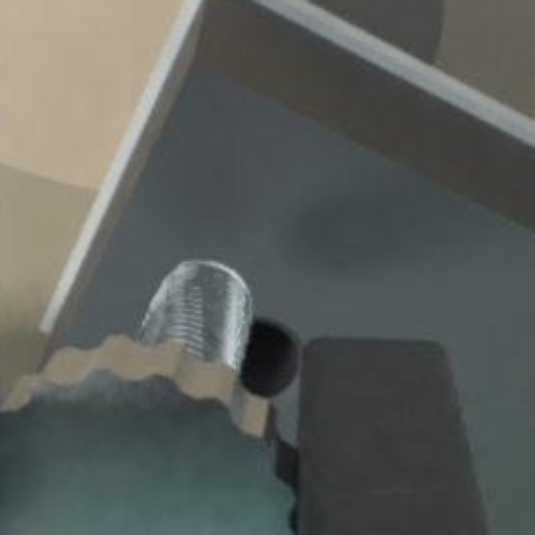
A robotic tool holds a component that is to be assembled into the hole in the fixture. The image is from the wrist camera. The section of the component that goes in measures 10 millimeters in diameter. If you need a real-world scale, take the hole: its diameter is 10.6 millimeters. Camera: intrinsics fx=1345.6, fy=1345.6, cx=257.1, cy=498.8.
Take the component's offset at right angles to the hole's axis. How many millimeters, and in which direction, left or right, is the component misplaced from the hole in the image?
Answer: 5.9 mm, left
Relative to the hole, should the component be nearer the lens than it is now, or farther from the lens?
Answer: Farther
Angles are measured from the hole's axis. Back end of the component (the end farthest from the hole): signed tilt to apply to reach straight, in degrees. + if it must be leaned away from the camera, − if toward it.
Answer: 6°
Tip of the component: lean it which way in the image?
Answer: Left
